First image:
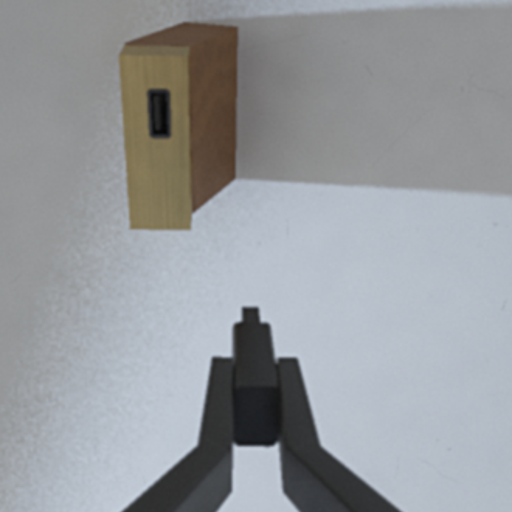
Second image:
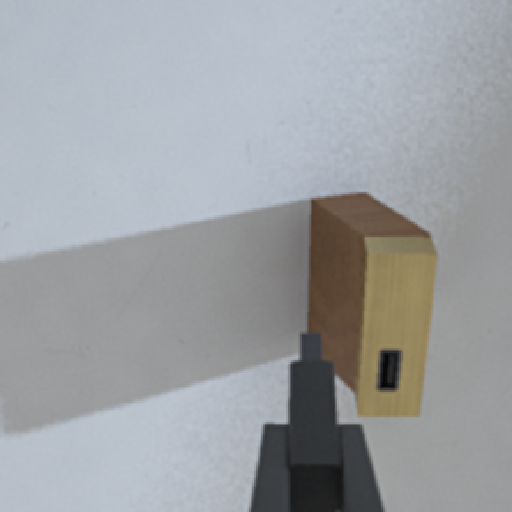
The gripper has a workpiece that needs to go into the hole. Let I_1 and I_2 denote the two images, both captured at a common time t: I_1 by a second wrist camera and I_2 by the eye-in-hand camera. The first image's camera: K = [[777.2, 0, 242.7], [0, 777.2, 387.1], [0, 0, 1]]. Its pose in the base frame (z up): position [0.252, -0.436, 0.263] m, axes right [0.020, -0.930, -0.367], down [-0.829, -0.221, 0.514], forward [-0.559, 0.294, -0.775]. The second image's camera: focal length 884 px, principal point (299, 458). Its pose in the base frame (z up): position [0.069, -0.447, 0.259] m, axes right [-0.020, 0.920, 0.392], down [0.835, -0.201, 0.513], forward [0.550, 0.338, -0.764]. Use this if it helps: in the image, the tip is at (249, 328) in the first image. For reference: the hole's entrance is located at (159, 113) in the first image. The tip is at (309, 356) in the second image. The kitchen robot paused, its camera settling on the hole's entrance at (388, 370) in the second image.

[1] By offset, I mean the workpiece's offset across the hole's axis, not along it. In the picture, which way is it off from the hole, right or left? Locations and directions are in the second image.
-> left

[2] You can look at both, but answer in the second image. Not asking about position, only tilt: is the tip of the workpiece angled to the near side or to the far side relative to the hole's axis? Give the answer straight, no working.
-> Near side

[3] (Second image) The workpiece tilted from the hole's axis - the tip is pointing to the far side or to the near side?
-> Near side

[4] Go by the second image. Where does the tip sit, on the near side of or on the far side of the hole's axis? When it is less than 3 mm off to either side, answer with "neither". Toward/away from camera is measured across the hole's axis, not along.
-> Near side

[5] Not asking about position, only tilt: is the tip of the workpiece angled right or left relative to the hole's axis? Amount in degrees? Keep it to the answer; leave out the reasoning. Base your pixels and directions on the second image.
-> 1 deg right
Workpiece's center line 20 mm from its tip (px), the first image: (252, 363)
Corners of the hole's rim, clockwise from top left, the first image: (150, 92), (166, 92), (168, 135), (152, 134)
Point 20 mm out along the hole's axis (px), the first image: (153, 133)
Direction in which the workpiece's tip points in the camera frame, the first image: [-0.02, -0.47, 0.88]
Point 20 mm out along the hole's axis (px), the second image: (395, 404)
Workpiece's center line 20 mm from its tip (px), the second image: (311, 411)
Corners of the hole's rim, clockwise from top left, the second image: (382, 352), (398, 352), (395, 388), (379, 388)
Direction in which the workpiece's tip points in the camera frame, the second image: [-0.01, -0.64, 0.77]
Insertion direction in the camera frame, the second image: [-0.01, -0.55, 0.83]
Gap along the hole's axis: 62.5 mm
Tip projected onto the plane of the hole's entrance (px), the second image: (304, 253)
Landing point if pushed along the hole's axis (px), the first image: (245, 231)

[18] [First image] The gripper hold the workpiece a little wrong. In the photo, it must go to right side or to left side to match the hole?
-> Left side

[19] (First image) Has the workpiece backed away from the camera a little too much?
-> Yes
